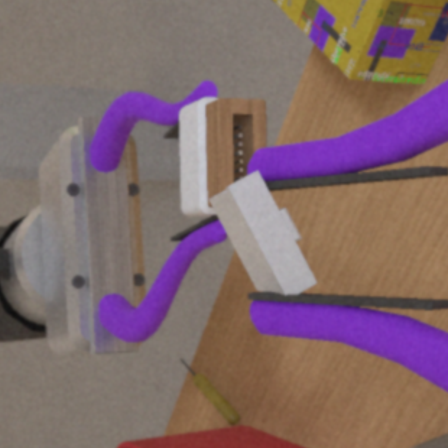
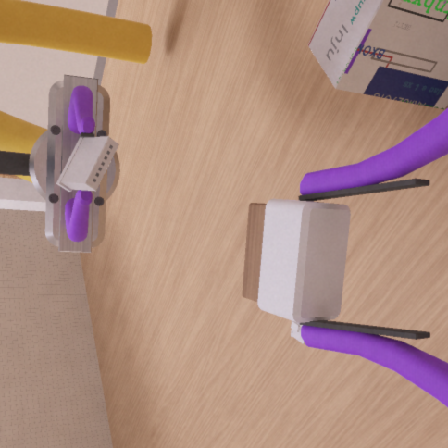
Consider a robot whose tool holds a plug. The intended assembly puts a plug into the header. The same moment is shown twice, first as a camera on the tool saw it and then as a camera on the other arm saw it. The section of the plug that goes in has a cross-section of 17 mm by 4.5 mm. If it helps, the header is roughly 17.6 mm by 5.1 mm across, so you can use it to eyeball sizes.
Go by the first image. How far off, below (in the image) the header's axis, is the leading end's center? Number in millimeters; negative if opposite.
16.3

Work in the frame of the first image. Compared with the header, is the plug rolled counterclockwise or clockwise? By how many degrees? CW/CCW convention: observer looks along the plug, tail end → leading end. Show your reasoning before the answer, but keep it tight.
Across its leading end, its midline runs from [220, 192] to [268, 283]
Matched to the header, that would run from [243, 186] to [245, 290]
So it's rolled about 27° counterclockwise
Final answer: Counterclockwise, 27°

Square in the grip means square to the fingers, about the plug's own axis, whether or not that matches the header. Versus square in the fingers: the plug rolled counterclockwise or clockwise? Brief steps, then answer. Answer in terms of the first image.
Across its leading end, its midline runs from [220, 192] to [268, 283]
Square in the fingers, that would run from [243, 186] to [245, 290]
So it's rolled about 27° counterclockwise
Final answer: Counterclockwise

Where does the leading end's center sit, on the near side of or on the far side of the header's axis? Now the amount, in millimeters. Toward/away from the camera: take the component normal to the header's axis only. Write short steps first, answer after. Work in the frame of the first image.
The first image: leading end at [244, 238], header at [243, 152]
The second image: leading end at [102, 163], header at [263, 250]
Let g be the gap along the axis, d the offset away from the first image's camera, and s the offset downward in the first image
s ≈ 16.3 mm
In the first image it looks -3.3 mm out along the axis: 0.4 g + 0.91 d - 0.09 s = -3.3
In the second image it looks 54.6 mm out along the axis: 0.62 g - 0.79 d + 0.01 s = 54.6
Solving: g = 54.6 mm, d = -26.0 mm
Final answer: Near side, 26.0 mm

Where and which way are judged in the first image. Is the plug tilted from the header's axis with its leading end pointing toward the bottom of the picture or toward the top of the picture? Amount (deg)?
Down, 3°

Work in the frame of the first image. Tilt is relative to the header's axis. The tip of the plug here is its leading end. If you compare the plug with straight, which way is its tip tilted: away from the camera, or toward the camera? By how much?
Away from the camera, 9 degrees

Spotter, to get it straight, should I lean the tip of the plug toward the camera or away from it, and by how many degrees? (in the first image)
Toward the camera, 9°
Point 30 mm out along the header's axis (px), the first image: [302, 136]
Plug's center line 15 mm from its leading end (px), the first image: [268, 235]
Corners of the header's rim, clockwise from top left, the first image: [232, 113], [252, 114], [254, 190], [233, 190]
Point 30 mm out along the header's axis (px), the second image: [204, 237]
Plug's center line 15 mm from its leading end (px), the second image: [78, 163]
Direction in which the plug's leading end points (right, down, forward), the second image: [0.70, 0.14, -0.70]
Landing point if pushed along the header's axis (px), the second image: [191, 165]
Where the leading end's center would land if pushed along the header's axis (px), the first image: [148, 241]
